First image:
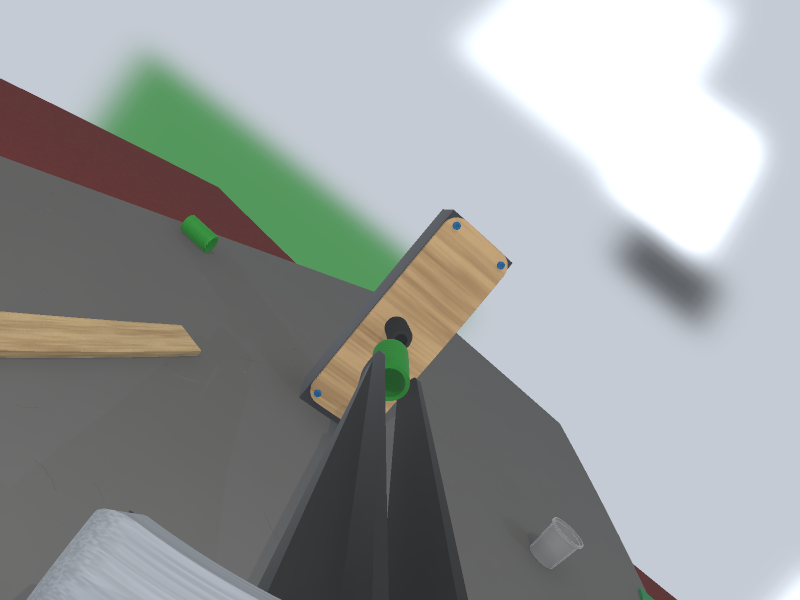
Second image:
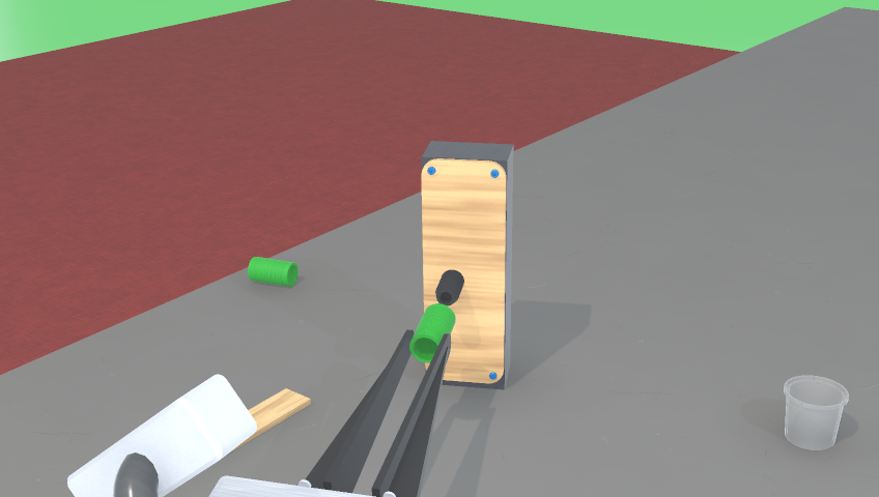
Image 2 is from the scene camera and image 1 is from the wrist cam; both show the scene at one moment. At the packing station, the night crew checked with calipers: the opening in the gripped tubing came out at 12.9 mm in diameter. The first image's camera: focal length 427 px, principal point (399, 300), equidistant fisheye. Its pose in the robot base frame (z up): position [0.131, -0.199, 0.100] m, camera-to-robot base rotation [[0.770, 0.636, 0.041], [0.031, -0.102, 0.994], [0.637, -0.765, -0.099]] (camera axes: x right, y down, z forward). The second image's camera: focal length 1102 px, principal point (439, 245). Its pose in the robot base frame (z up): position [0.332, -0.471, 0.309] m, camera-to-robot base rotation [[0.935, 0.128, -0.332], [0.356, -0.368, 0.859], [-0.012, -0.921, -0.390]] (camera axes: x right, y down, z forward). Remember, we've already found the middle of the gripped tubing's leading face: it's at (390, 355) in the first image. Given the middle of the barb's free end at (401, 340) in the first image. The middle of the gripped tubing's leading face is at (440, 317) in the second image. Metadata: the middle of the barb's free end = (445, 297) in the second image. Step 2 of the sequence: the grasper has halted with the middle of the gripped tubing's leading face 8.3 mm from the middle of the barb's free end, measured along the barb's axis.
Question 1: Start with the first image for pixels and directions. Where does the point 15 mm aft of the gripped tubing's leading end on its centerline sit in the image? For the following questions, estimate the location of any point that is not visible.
(389, 368)
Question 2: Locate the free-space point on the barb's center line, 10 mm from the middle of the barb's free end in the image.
(403, 347)
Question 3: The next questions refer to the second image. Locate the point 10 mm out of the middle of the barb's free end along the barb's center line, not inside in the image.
(442, 306)
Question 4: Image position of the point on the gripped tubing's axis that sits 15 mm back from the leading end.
(432, 333)
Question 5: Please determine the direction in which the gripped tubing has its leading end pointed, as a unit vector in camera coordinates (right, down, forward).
[0.23, -0.47, 0.85]
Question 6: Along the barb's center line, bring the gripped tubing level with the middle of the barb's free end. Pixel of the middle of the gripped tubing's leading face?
(442, 309)
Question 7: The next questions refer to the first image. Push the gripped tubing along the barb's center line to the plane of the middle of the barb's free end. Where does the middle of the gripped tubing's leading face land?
(388, 349)
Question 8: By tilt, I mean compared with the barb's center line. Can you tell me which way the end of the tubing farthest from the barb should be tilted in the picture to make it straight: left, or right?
Right
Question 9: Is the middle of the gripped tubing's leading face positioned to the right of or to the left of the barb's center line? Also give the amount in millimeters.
6.9 mm left
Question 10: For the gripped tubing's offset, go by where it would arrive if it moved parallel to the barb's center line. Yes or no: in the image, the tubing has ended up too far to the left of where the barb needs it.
Yes
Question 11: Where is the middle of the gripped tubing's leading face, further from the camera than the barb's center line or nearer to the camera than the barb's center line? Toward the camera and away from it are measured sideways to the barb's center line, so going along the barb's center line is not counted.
further
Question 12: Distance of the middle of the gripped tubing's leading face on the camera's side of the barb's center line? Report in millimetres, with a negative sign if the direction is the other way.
-2.6
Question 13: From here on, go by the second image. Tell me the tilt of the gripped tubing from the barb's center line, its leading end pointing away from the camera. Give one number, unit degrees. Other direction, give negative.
-7
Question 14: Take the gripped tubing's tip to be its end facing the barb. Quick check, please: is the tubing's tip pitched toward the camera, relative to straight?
Yes
